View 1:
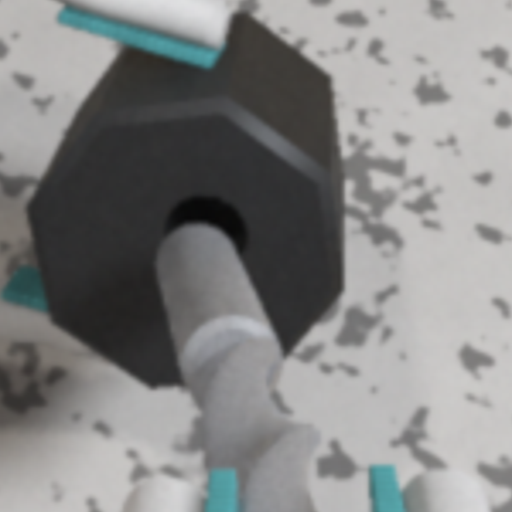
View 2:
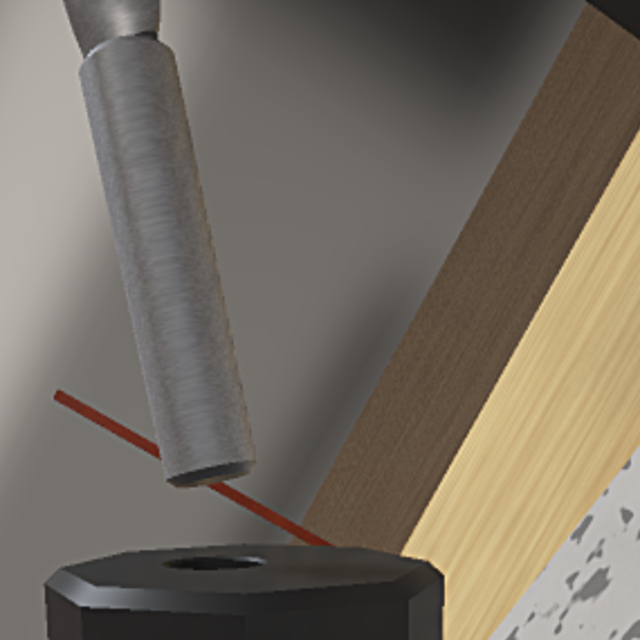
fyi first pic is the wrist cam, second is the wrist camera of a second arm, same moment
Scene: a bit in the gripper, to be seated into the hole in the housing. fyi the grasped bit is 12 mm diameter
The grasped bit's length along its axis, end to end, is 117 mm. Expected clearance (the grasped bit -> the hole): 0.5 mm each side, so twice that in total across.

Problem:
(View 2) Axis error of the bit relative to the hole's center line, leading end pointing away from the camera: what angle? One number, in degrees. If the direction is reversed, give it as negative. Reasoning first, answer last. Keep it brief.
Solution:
If it were straight, the bit would be seen about 87° from end-on
It's seen about 95° from end-on
Its tail end leans 95 - 87 = 8° further from the camera, so its leading end points nearer to the camera
Final answer: -8
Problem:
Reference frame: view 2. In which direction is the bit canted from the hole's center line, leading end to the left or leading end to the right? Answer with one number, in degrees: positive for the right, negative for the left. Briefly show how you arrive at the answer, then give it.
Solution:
Leading end at (213, 480)
50 mm back along its center line: (129, 77)
If it were straight, that would be at (202, 45)
The difference has a component of 76.3 px to the left
At about 8.34 px/mm, that's 76.3 / 8.34 = 9.1 mm
Its tail end leans asin(9.1 / 50) = 10° that way, so its leading end points to the right
Final answer: 10
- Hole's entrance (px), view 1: (204, 235)
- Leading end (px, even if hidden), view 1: (195, 262)
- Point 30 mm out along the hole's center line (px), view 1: (187, 315)
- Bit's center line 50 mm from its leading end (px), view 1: (231, 361)
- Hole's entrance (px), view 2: (214, 562)
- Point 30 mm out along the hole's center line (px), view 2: (208, 322)
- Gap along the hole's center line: 10.7 mm
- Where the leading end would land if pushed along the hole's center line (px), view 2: (215, 563)
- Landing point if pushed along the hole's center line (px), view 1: (201, 236)
